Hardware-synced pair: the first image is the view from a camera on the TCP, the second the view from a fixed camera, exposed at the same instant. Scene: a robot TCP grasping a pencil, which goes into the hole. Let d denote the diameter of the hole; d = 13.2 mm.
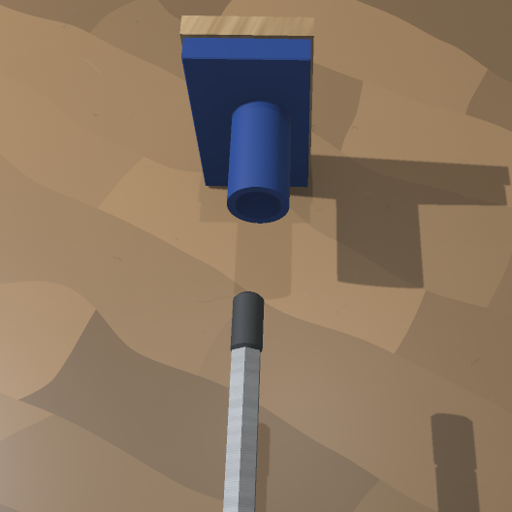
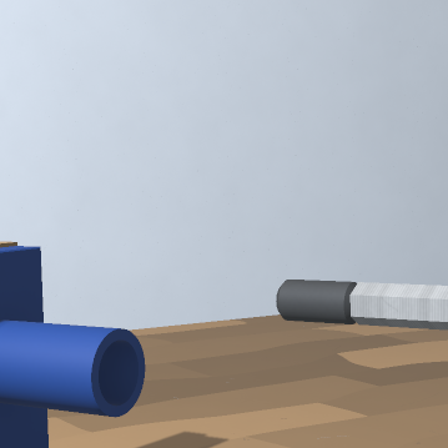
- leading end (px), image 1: [248, 296]
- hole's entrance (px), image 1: [258, 205]
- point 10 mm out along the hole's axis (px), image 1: [256, 235]
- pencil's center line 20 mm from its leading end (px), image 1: [245, 374]
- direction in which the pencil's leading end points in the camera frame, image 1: [0.00, -0.91, 0.42]
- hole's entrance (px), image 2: [119, 372]
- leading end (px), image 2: [283, 299]
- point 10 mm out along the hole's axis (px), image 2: [160, 376]
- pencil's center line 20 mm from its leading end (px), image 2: [386, 304]
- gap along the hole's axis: 38 mm
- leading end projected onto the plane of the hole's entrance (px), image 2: [115, 291]
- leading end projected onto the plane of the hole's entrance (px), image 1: [254, 169]

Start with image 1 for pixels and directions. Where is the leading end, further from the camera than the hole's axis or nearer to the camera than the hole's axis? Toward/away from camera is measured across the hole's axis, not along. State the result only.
nearer

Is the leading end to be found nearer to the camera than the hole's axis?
yes

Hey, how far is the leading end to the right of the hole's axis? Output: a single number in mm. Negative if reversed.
-1

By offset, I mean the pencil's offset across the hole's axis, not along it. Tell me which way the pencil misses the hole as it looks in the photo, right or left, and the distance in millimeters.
Left, 1 millimeter

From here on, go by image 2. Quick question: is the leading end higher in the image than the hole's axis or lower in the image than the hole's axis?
higher

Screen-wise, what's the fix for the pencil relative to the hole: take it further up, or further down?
Take it further down on the screen.
